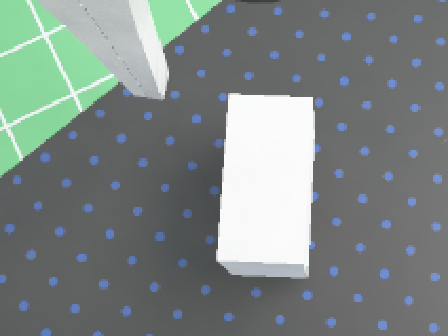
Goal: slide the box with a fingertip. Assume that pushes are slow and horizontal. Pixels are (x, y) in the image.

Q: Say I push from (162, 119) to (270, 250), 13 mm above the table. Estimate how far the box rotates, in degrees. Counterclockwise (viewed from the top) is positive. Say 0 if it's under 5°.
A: 23
